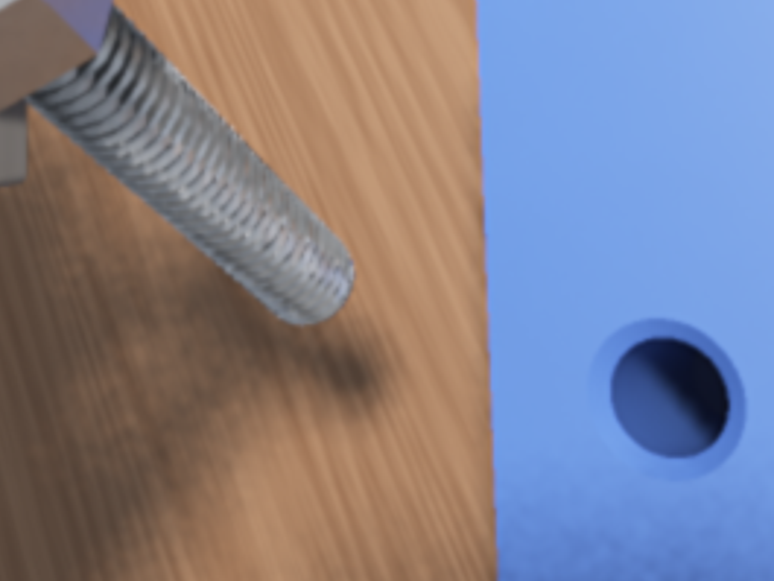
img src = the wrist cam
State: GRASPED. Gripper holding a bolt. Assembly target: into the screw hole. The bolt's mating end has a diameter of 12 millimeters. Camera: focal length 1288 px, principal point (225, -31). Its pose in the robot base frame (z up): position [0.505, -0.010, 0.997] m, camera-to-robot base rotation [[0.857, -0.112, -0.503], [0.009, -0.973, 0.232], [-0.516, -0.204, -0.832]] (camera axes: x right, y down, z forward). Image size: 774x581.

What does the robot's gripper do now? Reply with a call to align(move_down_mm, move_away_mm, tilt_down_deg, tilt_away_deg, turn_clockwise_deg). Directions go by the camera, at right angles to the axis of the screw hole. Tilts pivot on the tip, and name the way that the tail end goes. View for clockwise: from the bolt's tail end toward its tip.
align(16.5, -38.1, 20, 6, 0)
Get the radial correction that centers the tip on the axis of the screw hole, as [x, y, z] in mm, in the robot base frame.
[39.7, -12.0, 0.0]
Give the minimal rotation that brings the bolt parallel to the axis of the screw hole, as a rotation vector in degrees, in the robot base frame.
[20, -4, 0]
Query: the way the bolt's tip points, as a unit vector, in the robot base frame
[-0.06, -0.35, -0.94]
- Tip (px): (311, 280)
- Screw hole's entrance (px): (664, 398)
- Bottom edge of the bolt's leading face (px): (310, 326)
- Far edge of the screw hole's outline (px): (605, 402)
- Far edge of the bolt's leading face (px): (267, 283)
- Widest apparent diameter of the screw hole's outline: 130 px
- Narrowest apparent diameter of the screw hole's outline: 114 px
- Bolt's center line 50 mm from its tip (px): (108, 87)
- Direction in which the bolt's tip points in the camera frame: [0.43, 0.54, 0.73]
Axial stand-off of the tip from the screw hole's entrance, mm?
Unclear when looking along the axis: about 1 to 18 mm. A side view would settle it.
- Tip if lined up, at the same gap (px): (652, 402)
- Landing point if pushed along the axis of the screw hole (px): (330, 280)
